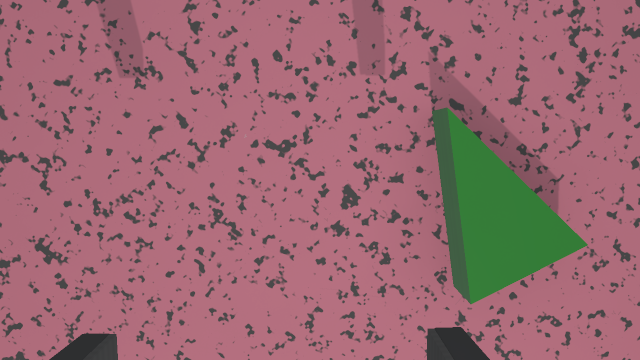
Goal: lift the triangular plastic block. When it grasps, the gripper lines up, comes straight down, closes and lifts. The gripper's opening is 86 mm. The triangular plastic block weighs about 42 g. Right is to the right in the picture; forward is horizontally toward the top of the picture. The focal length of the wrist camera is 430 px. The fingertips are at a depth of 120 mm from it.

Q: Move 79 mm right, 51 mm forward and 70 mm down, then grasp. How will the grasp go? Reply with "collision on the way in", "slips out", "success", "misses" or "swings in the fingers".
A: success
